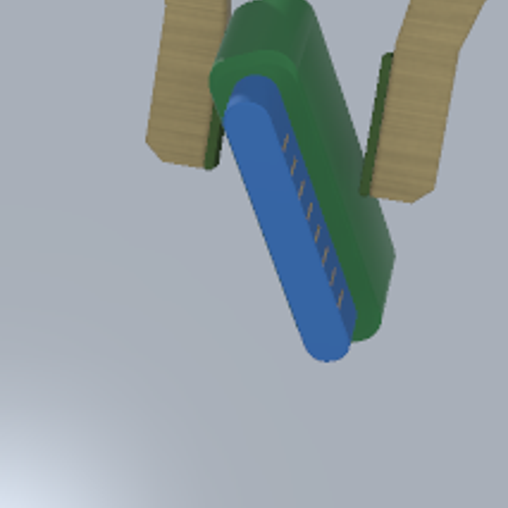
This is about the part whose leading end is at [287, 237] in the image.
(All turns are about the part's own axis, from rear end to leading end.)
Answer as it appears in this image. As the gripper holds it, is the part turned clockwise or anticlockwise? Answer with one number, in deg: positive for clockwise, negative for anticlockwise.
-24
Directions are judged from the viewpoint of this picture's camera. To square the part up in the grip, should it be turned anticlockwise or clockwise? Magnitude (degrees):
Clockwise, 24°
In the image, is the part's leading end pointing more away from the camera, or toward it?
Toward
